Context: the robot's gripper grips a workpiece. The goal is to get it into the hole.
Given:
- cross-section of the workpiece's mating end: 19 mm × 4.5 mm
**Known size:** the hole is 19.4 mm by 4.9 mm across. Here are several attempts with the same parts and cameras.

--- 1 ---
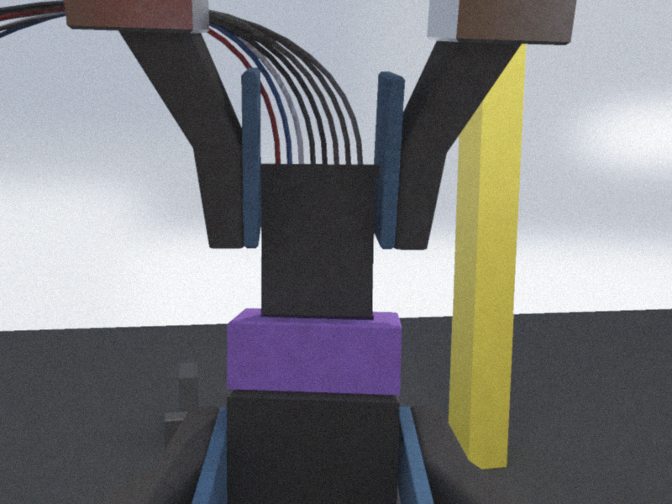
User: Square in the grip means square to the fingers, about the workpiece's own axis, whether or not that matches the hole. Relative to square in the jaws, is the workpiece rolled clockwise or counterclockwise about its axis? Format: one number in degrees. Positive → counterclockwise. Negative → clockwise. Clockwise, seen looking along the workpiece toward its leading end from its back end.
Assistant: -7.9
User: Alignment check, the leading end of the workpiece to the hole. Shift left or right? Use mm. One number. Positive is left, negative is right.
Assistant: 0
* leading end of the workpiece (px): x=317, y=314
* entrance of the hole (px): x=317, y=316
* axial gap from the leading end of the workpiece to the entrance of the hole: 0 mm

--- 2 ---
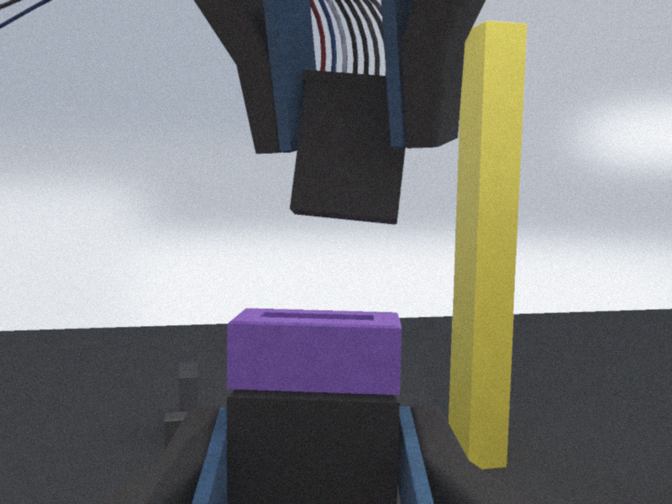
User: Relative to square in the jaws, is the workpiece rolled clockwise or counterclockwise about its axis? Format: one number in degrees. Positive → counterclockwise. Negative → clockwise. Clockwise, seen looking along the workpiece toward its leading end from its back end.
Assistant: 20.2
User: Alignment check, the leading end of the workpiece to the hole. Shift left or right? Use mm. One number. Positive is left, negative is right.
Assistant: 4
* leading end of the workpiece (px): x=343, y=217
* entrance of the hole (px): x=317, y=316
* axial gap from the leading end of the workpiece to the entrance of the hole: 17 mm

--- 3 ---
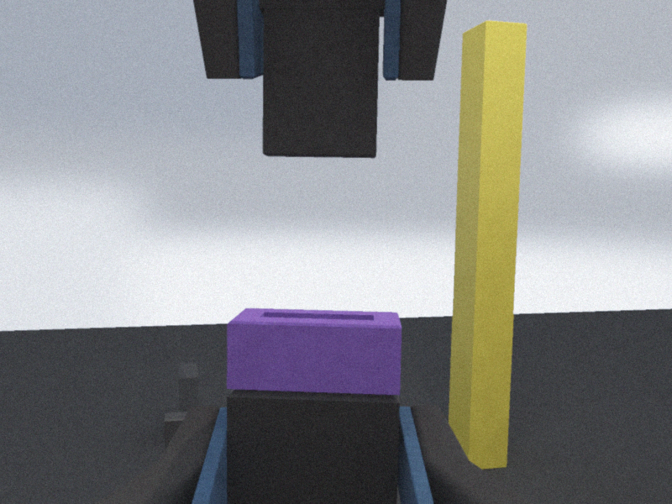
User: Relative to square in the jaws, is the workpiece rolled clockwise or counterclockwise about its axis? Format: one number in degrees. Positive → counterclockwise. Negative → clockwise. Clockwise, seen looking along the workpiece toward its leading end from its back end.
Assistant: 0.0
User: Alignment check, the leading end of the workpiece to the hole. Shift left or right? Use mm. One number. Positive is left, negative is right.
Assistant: 0
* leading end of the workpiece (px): x=320, y=156
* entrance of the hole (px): x=317, y=316
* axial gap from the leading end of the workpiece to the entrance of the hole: 27 mm

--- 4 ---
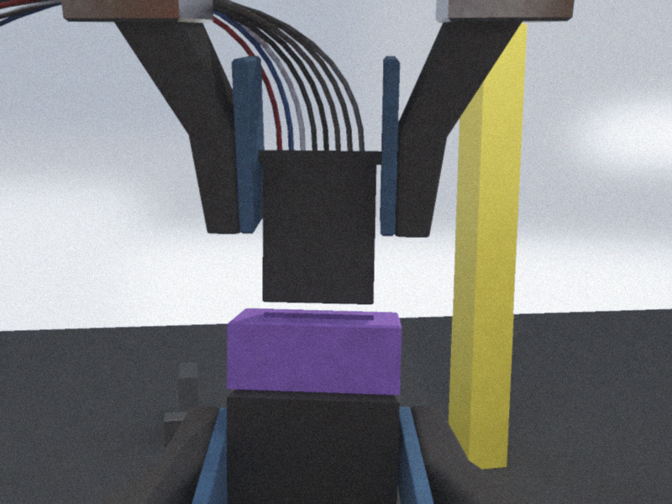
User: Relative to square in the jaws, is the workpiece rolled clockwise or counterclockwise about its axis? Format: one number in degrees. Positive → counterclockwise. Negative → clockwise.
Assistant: 0.0
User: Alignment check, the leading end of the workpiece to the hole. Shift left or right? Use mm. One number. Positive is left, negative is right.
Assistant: 0
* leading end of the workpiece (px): x=318, y=301
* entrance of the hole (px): x=317, y=316
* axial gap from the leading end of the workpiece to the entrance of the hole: 2 mm

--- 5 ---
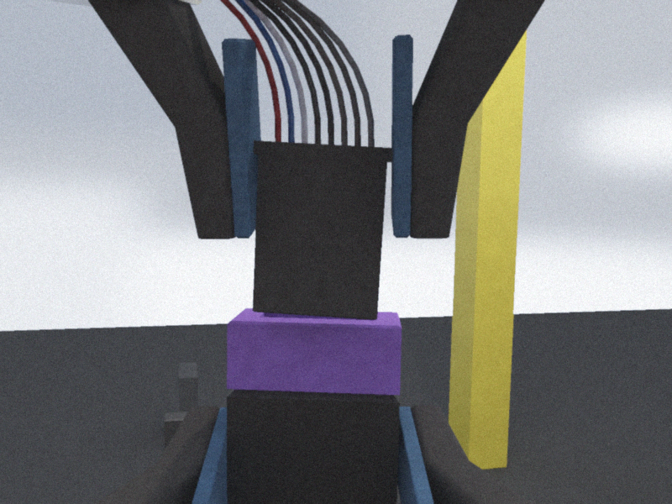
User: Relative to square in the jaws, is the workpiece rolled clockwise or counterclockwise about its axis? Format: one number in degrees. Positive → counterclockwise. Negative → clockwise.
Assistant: -0.1
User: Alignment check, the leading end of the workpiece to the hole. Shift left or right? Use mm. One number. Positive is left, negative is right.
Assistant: 0
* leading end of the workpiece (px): x=315, y=313
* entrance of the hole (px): x=317, y=316
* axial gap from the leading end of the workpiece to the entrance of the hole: 3 mm

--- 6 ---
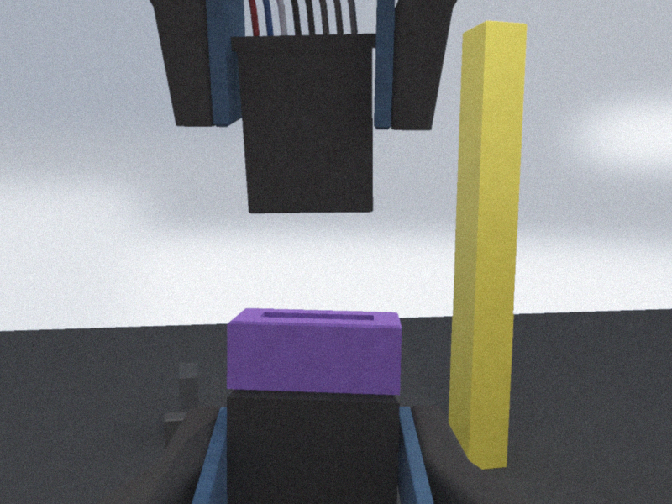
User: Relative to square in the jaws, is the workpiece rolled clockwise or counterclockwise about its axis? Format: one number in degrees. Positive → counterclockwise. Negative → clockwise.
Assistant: 2.5
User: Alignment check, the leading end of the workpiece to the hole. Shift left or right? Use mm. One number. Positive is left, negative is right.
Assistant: -1
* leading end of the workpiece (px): x=311, y=209
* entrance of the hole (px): x=317, y=316
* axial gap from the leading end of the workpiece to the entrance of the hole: 18 mm

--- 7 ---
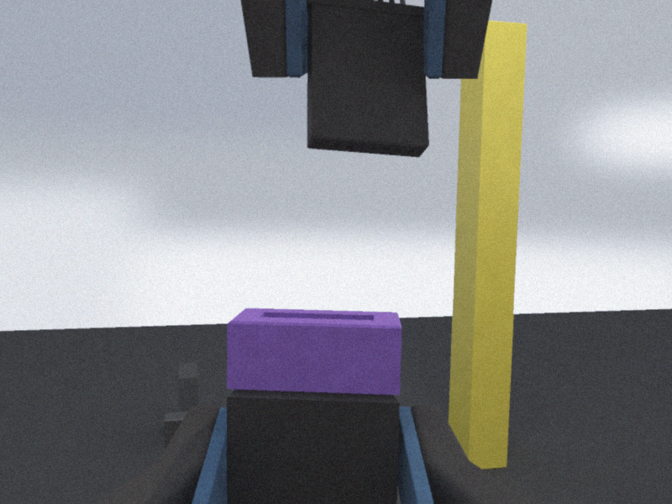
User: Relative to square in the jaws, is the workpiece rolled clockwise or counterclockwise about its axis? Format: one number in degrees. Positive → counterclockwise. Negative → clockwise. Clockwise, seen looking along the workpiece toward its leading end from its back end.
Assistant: 14.6
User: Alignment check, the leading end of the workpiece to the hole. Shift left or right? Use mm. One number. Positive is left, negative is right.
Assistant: 8
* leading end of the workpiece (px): x=368, y=148
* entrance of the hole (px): x=317, y=316
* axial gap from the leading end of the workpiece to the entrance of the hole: 28 mm

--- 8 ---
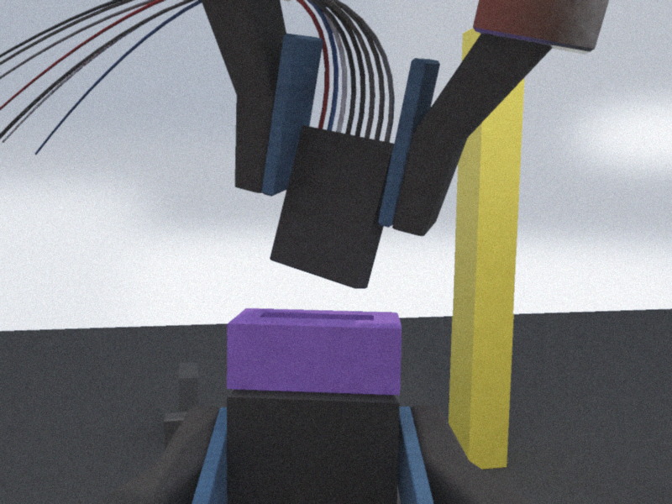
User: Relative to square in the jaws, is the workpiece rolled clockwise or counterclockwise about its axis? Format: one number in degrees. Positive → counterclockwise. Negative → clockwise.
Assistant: -14.2
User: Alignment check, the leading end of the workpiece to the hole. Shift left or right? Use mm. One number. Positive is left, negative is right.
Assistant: 0
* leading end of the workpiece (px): x=316, y=274
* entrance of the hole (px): x=317, y=316
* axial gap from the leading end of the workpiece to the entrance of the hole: 6 mm
